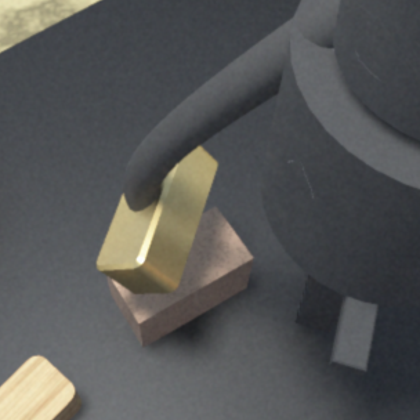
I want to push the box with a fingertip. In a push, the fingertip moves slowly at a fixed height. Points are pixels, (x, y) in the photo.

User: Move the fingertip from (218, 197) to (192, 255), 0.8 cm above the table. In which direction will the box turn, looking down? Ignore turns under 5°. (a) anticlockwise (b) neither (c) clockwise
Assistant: c
